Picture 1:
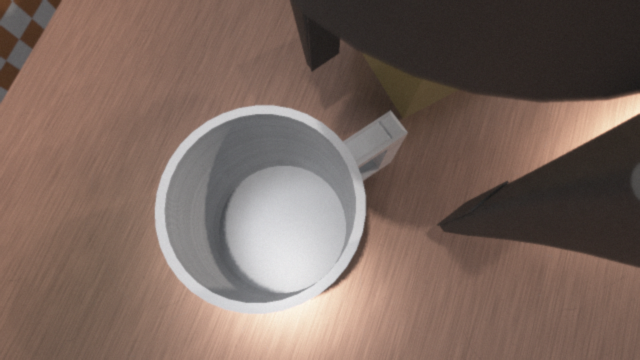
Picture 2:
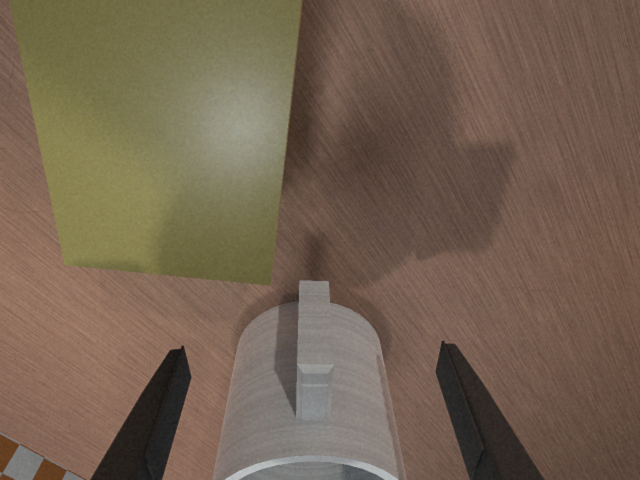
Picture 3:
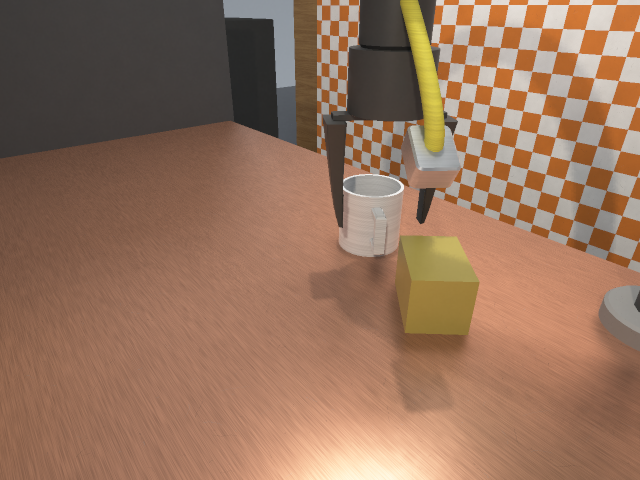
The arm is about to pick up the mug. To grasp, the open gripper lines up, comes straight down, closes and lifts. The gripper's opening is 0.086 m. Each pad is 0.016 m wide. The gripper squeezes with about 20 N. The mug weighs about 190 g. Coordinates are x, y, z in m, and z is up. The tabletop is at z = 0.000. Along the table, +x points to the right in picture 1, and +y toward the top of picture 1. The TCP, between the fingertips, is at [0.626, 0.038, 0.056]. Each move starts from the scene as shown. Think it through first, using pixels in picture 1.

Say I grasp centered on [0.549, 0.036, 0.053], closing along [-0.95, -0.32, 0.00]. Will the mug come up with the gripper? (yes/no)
Open fingertips: [116, 171] and [304, 111]
Their height above the table: 0.053 m
Way in: clear.
The fingers overlap it by 0.024 m from their tips.
They only catch its edge, so the first finger pushes it aside.
Answer: no

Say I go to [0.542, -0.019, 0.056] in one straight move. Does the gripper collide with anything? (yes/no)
Path of the gripper's tip: [385, 134] to [182, 267]
Height above the table: 0.056 m to 0.056 m
Nothing is in the way.
Answer: no
